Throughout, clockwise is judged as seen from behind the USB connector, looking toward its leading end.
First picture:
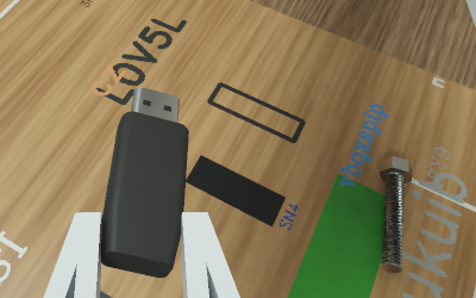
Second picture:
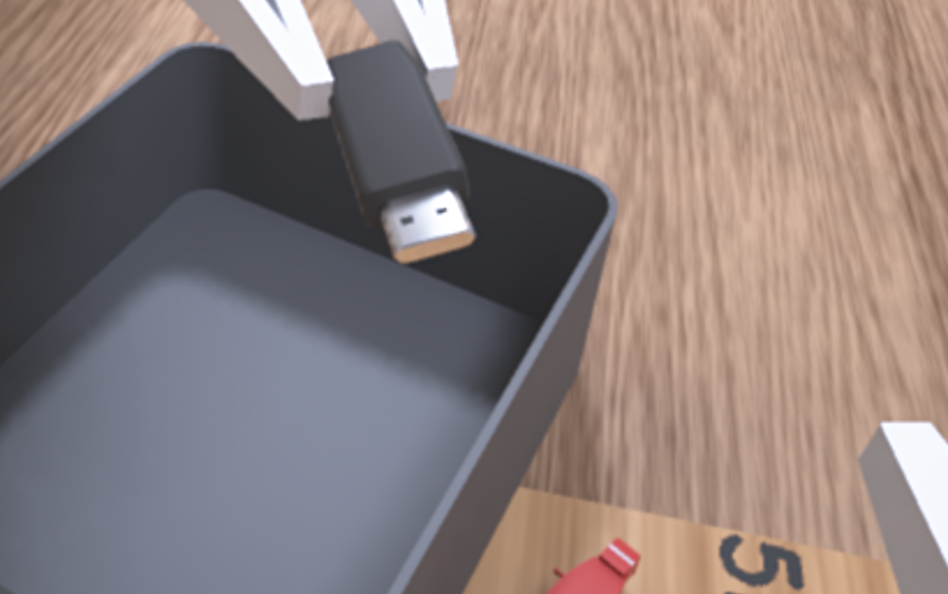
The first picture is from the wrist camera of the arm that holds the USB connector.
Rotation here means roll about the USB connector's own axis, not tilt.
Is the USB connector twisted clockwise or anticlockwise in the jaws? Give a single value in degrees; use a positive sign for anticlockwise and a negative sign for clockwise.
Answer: -15.5
